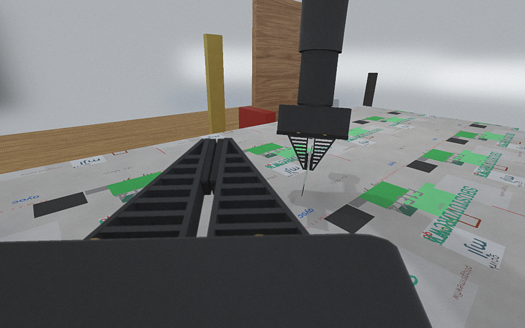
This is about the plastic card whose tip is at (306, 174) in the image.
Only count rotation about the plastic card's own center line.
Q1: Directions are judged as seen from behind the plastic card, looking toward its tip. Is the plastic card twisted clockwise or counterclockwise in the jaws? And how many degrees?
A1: 6 degrees counterclockwise

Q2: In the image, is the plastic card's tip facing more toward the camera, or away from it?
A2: toward
